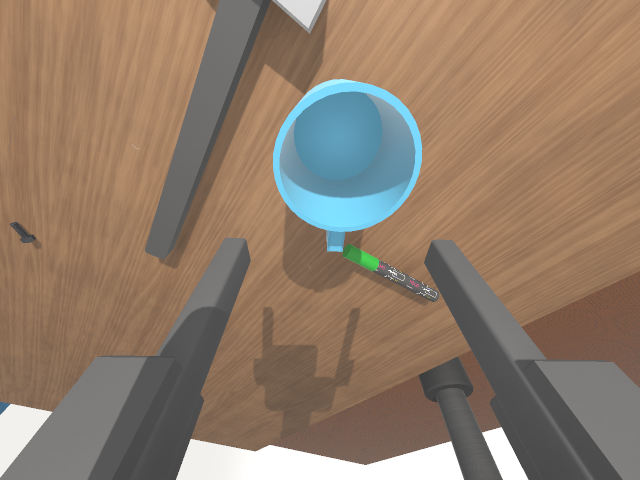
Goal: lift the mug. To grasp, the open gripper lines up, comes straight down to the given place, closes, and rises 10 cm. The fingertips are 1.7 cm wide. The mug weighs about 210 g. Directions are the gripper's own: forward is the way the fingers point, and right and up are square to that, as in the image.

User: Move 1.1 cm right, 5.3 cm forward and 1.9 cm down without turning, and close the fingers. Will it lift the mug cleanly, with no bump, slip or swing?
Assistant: Yes.
